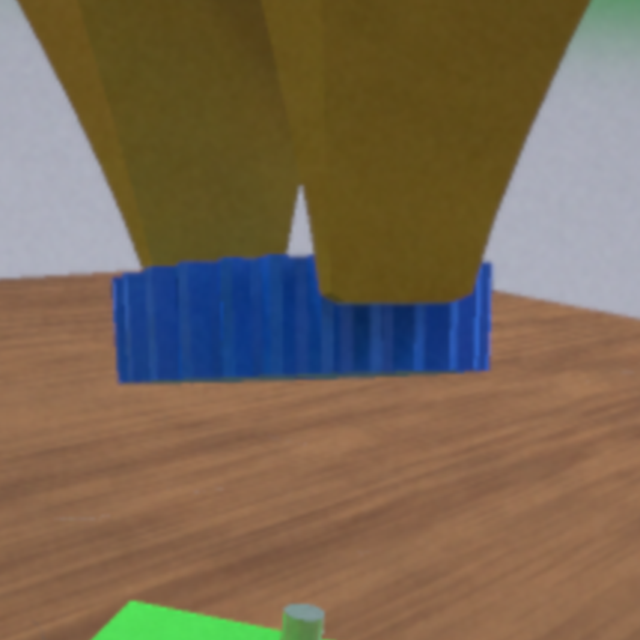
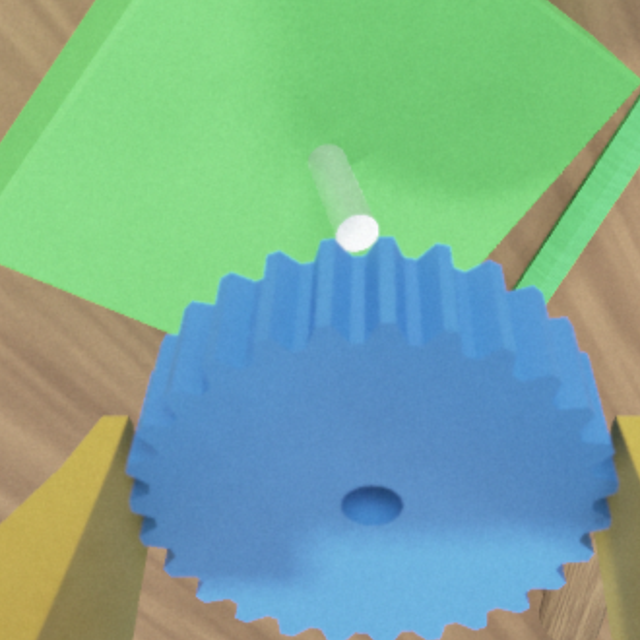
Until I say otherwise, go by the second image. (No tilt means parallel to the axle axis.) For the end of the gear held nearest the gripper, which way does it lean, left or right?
left
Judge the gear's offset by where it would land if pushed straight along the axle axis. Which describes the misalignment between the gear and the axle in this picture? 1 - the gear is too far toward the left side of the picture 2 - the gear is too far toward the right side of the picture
1
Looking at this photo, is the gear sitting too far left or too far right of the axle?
It's sitting too far left.
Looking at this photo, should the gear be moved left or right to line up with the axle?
It should be moved right.
